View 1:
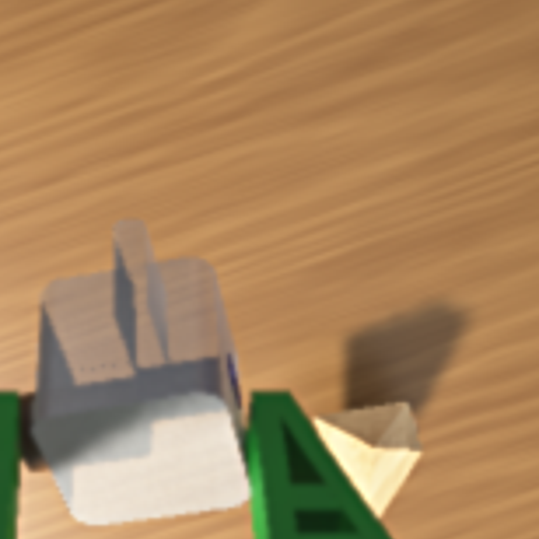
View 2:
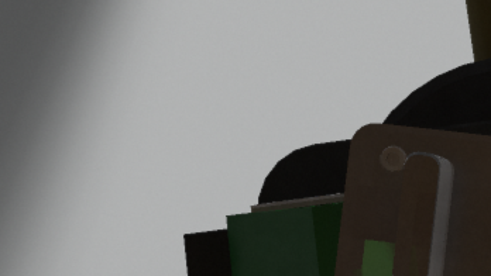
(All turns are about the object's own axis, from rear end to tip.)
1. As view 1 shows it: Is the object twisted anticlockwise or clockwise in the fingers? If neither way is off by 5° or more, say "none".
Anticlockwise
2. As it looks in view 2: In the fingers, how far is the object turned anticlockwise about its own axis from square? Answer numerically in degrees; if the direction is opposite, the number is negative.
-13.9
